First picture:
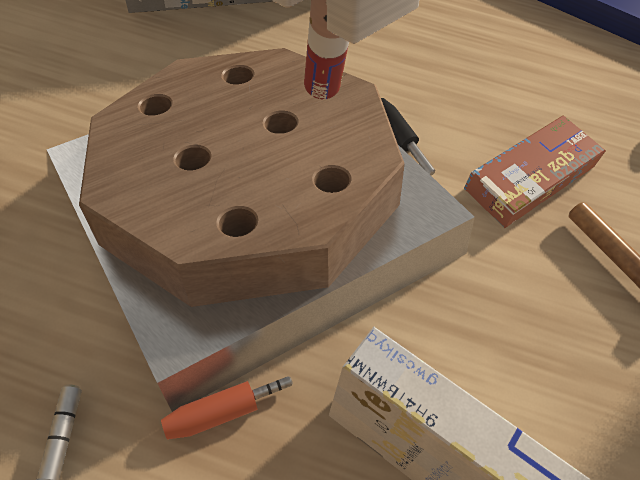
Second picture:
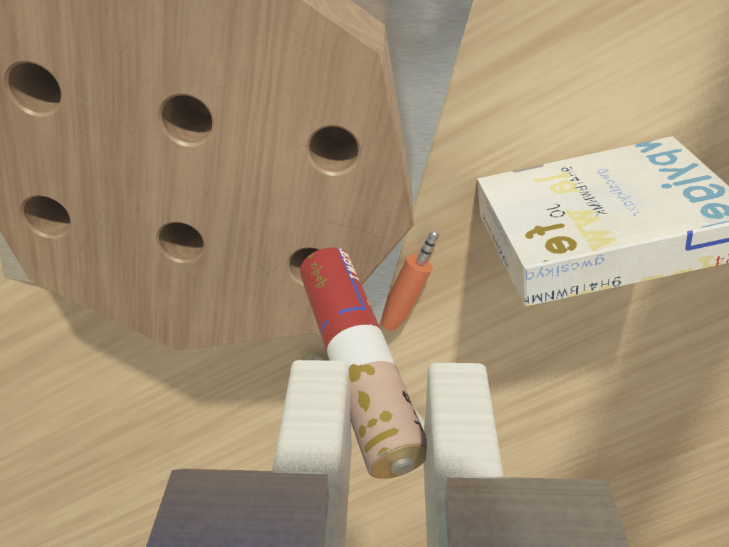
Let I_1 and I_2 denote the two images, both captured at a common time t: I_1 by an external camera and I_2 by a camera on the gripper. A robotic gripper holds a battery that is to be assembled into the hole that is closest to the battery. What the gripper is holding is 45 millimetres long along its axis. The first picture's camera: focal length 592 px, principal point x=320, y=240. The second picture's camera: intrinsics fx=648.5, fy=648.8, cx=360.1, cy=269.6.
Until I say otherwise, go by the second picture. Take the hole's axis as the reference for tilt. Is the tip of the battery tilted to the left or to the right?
The tip is tilted to the left.

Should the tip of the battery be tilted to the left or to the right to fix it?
The tip should be tilted to the right.

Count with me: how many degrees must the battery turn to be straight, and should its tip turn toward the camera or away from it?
8 degrees, away from the camera.

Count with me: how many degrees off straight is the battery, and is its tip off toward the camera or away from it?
8 degrees, toward the camera.

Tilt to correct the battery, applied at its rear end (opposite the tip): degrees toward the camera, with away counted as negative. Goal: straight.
8°

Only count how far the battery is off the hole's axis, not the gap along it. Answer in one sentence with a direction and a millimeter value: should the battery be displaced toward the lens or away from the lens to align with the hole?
It should be displaced 4.5 mm toward the lens.

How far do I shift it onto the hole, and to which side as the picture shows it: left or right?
2.3 mm to the left
